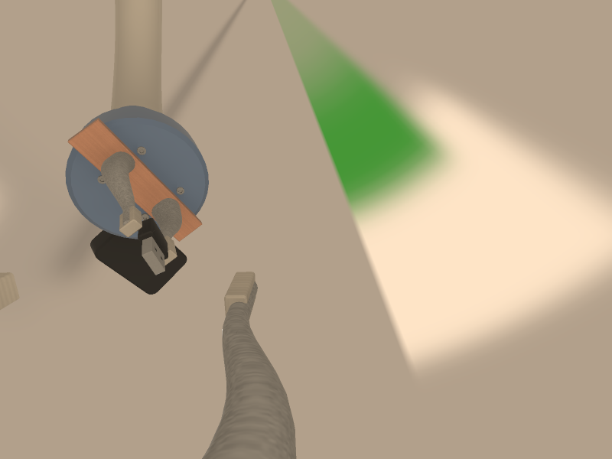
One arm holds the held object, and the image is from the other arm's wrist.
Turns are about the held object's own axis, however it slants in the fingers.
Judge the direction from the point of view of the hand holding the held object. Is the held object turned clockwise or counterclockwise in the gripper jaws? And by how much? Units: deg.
counterclockwise, 15°

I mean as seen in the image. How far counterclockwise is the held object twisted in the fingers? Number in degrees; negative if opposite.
-15
